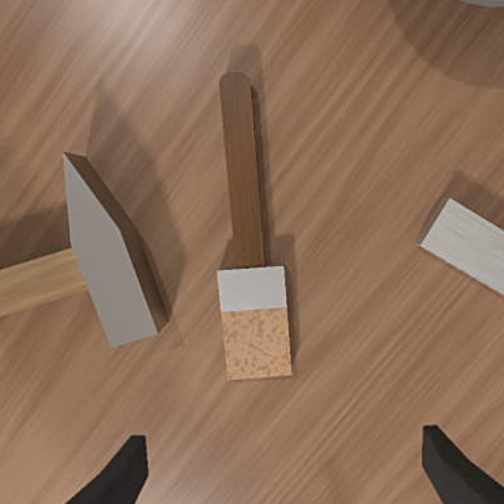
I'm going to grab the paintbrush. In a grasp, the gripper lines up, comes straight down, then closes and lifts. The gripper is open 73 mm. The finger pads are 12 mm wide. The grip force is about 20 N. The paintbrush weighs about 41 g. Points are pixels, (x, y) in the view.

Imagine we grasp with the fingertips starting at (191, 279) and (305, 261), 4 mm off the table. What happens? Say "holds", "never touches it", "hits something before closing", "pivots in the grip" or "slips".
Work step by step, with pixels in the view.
Way in: clear.
The fingers overlap it by 9 mm from their tips.
Width at the pads: 41 mm
Once gripped, the pads press on it head-on.
Weight: about 41 g
Center of mass: (250, 259), 7 mm horizontally from the middle of where it's gripped
The pads can hold that.
Answer: holds
